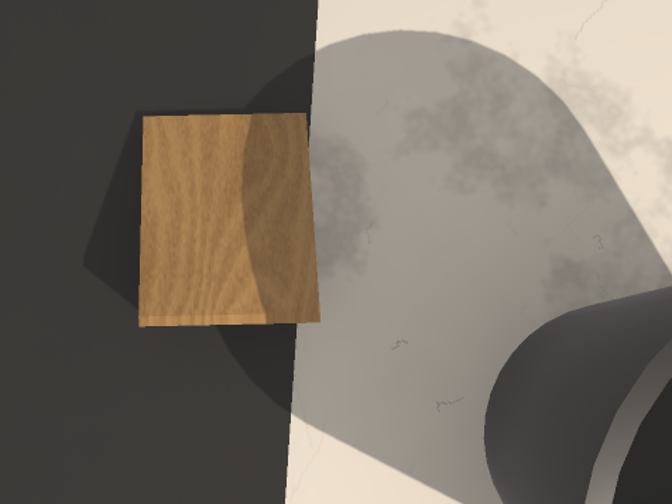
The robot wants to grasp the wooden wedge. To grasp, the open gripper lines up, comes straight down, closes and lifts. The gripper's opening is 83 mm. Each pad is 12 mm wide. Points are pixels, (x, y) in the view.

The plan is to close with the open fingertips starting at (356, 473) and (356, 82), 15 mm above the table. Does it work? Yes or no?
No
